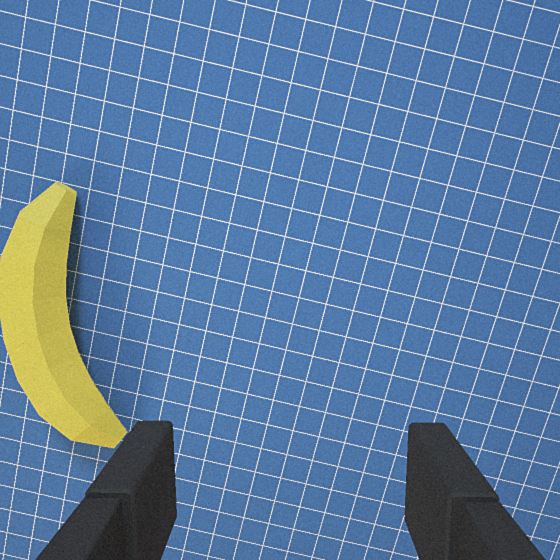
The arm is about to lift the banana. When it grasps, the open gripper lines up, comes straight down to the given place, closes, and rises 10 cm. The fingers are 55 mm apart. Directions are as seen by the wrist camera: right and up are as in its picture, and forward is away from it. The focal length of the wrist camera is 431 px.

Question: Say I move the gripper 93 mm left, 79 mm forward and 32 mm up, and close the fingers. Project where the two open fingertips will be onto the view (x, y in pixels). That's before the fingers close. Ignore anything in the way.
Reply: (1, 312) and (130, 313)

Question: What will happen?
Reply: It's held firmly, and lifts cleanly.
